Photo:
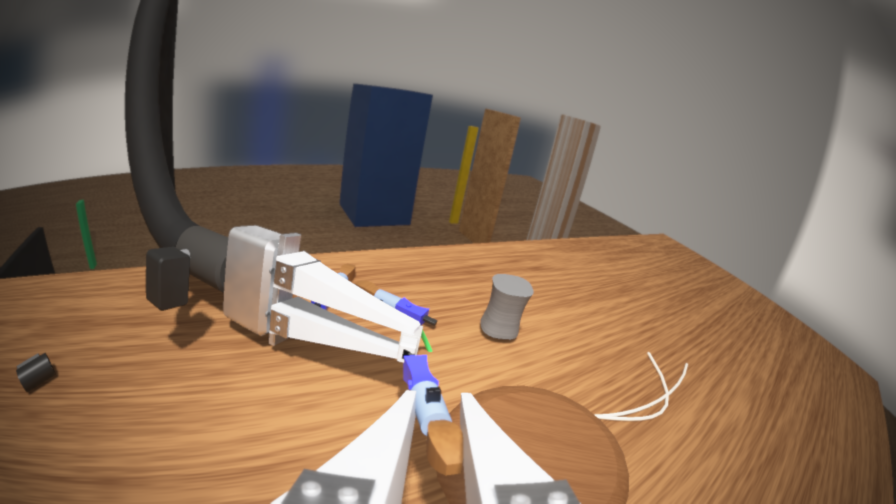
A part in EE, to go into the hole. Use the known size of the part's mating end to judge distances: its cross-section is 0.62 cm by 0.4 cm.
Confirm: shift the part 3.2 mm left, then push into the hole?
No. Tilt the part's back end 16° left, pivoting on its tip. Turn it 9° clockwise, as seen from its back end. Then make that move, and guide it straight in.
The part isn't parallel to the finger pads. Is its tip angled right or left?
left
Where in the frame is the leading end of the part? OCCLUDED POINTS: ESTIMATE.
(411, 357)
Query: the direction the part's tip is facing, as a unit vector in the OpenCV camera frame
[-0.25, -0.22, 0.94]
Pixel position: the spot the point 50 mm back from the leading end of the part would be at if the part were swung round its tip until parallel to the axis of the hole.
(400, 403)
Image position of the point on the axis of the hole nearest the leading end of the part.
(405, 355)
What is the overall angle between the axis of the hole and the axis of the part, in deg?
16°
